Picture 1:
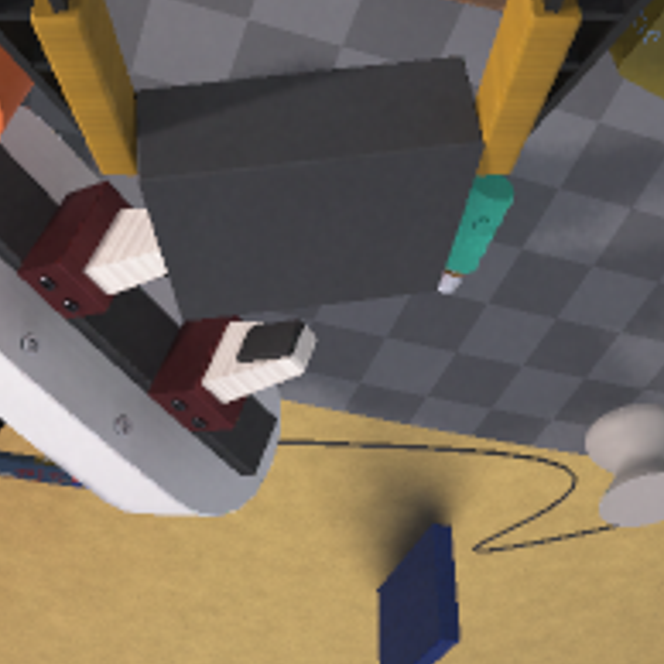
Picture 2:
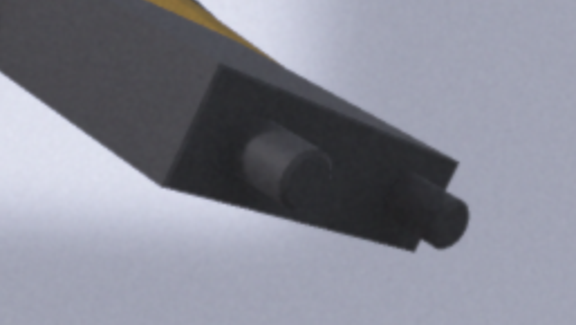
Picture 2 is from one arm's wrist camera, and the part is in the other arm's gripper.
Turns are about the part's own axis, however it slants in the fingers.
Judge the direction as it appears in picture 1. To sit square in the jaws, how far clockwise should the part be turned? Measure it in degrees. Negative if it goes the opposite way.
7.3
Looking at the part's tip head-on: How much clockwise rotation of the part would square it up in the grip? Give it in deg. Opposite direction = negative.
-7.3
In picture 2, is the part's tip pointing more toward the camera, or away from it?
Toward
